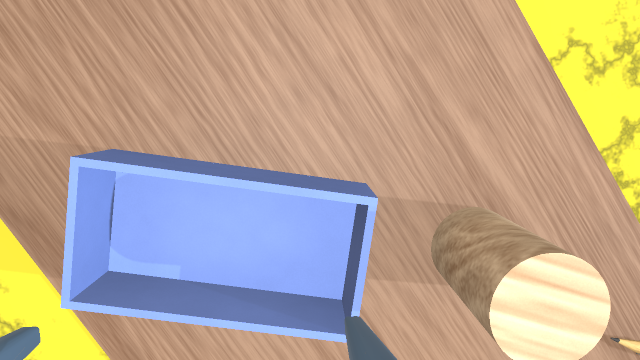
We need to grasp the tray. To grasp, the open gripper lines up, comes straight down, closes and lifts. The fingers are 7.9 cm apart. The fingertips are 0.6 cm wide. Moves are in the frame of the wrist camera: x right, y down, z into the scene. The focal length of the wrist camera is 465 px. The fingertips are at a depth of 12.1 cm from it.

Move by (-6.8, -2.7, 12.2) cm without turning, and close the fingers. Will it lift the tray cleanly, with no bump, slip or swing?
Yes
